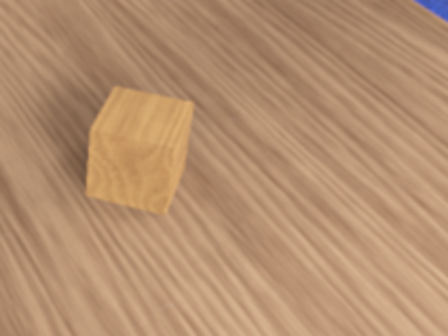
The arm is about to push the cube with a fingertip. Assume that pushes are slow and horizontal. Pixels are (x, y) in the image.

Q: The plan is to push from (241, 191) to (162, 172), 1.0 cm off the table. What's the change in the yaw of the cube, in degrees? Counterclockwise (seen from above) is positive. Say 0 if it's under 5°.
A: -16
